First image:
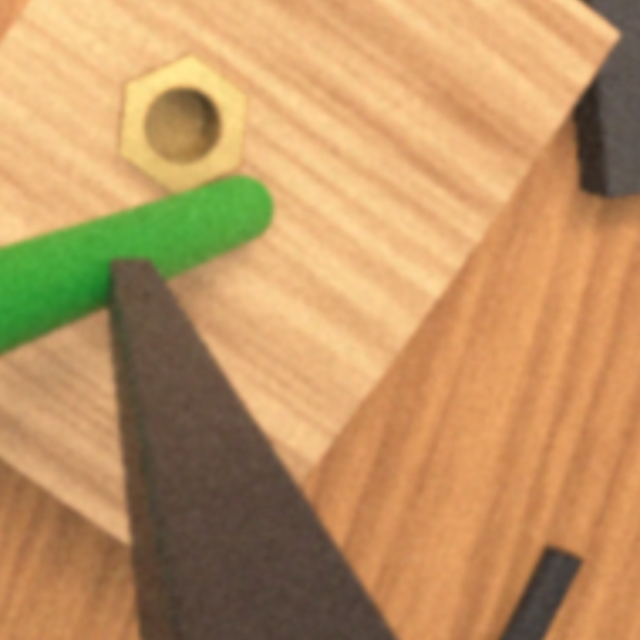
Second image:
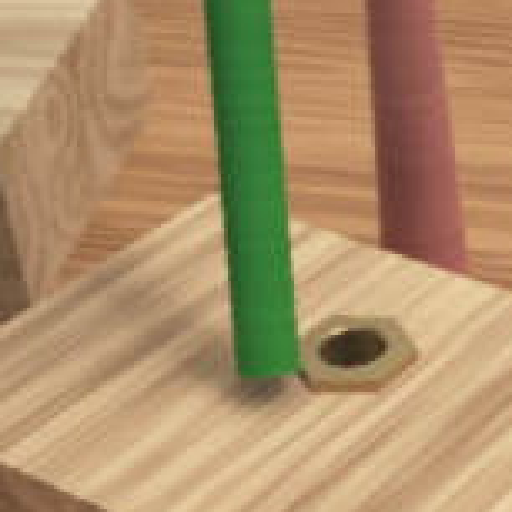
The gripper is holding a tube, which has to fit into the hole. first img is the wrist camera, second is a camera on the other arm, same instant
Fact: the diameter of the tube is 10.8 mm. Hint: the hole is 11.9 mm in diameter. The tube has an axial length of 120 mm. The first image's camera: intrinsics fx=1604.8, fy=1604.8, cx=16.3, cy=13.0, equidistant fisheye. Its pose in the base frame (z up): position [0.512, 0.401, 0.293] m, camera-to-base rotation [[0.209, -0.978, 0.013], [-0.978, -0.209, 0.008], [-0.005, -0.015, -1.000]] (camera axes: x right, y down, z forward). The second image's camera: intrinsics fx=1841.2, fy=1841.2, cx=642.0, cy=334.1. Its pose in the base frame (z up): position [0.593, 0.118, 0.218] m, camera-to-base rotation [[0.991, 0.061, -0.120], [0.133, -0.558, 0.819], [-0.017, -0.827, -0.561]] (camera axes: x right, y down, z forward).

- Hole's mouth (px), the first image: (183, 125)
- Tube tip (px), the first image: (242, 208)
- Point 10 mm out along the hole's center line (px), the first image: (190, 128)
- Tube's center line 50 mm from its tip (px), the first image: (143, 246)
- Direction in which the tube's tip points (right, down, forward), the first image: [0.39, 0.02, 0.92]
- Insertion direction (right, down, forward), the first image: [0.00, 0.01, 1.00]
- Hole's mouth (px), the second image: (352, 346)
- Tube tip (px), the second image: (268, 370)
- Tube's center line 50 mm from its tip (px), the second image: (243, 73)
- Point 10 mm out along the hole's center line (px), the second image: (345, 298)
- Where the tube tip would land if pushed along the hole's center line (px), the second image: (270, 381)
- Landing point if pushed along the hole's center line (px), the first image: (240, 207)
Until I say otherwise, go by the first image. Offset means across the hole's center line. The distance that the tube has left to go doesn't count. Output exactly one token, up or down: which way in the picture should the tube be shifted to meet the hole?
up
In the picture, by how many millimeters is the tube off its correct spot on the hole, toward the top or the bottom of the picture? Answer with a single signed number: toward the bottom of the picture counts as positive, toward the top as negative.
+13.3 mm
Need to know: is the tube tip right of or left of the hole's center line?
Right
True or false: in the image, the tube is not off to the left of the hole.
True
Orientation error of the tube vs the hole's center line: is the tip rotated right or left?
Right
